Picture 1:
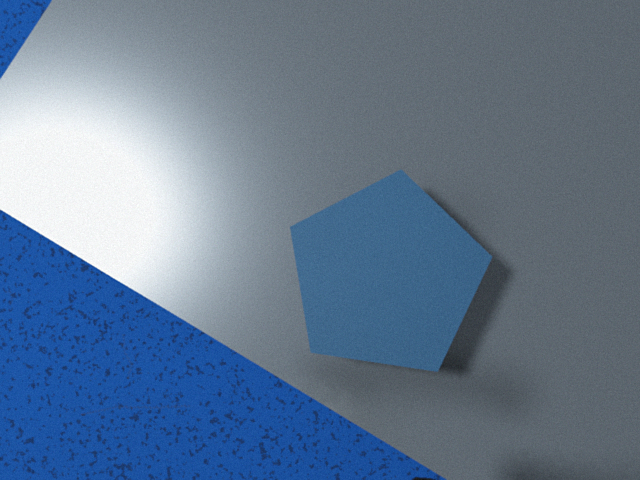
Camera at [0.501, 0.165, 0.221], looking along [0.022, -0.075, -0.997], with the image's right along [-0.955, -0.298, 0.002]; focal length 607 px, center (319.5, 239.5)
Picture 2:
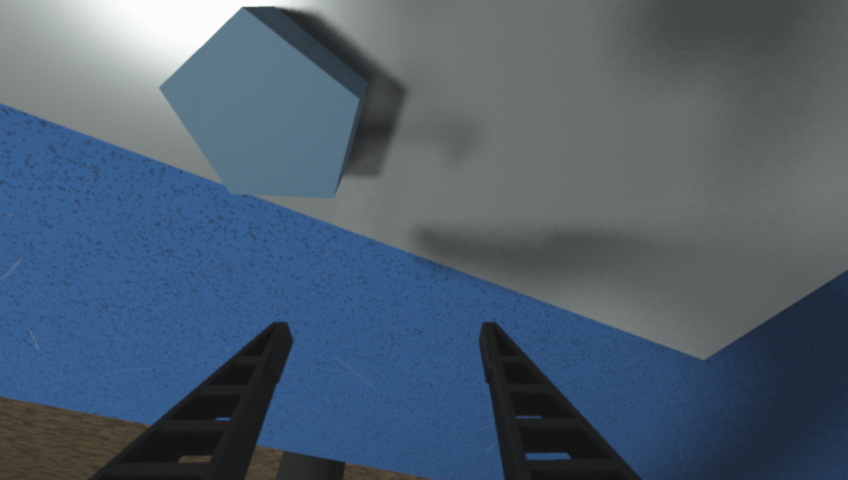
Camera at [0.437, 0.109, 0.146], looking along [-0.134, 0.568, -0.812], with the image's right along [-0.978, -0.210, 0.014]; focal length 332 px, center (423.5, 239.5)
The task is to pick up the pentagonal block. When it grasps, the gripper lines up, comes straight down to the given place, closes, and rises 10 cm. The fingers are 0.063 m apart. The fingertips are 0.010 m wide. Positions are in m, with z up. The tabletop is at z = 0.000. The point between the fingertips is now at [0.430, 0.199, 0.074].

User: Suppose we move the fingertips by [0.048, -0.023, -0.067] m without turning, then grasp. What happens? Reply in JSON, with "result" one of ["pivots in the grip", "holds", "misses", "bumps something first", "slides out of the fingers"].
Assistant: {"result": "holds"}

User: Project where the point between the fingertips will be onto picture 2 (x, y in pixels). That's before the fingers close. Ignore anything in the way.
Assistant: [298, 161]

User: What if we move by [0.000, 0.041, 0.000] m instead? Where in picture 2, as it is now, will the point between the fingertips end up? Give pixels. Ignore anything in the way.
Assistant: [371, 396]
